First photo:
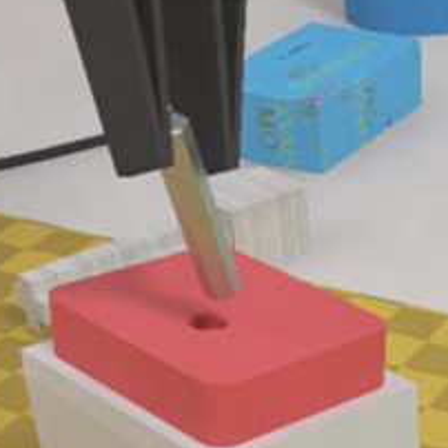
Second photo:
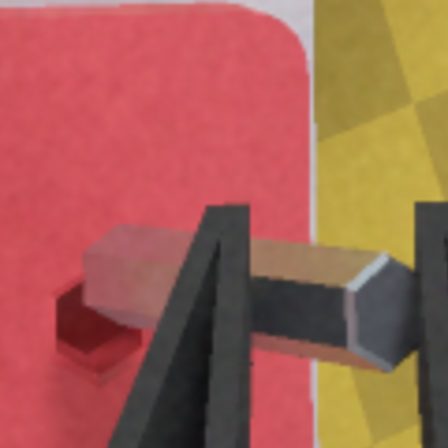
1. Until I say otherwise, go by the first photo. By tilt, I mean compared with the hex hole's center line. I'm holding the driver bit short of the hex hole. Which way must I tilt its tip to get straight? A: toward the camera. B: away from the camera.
A
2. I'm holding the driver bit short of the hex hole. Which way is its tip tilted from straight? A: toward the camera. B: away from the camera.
B
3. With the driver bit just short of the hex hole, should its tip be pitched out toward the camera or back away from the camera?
Out toward the camera
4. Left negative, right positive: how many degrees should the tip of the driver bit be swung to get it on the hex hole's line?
-14°
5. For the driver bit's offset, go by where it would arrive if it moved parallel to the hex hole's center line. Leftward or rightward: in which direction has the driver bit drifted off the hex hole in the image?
Rightward
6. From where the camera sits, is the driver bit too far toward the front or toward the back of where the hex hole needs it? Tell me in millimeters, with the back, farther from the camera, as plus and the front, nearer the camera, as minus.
-3.9 mm
